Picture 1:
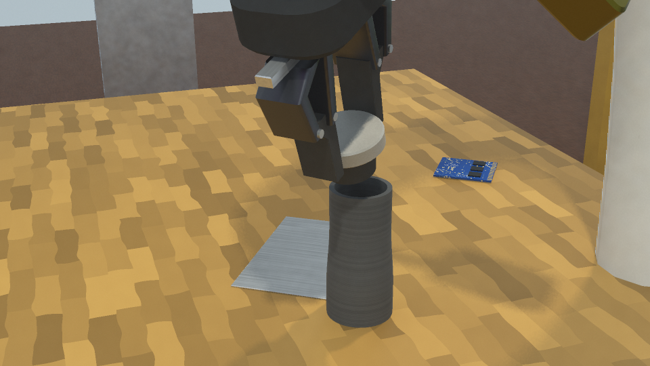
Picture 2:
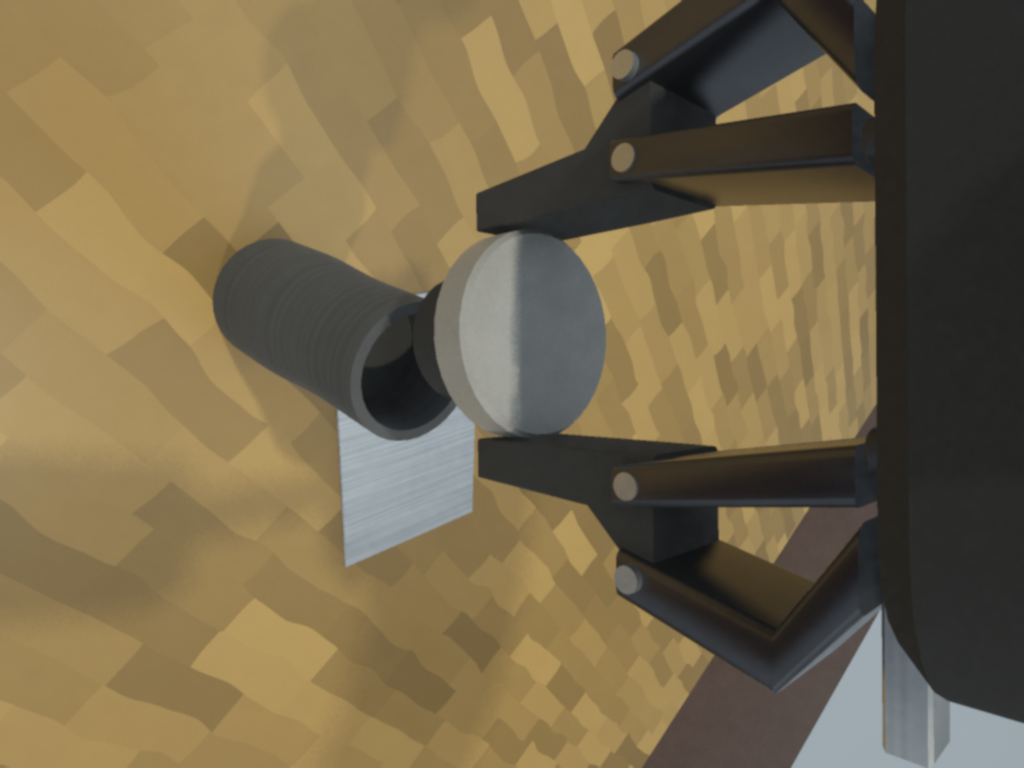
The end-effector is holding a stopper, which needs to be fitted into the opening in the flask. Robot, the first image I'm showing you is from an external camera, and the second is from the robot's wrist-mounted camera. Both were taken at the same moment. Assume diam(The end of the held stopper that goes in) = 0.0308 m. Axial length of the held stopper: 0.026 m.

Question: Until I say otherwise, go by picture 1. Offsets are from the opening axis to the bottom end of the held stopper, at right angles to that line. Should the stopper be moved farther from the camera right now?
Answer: Yes
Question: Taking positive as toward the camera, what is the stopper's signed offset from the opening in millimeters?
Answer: +11.7 mm
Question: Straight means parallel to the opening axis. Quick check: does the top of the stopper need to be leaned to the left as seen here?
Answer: No.
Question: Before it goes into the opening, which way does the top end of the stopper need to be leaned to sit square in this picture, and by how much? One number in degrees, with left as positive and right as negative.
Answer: -7°
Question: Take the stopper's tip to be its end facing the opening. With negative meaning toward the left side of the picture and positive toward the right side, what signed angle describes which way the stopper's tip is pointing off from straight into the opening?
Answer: +7°
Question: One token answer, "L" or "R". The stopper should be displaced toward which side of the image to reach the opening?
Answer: R
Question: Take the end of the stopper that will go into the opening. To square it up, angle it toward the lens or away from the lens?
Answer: Toward the lens
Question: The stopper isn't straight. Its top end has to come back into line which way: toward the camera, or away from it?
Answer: away
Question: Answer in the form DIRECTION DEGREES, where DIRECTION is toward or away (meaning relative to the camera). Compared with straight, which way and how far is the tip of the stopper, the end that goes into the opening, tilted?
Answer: away 16
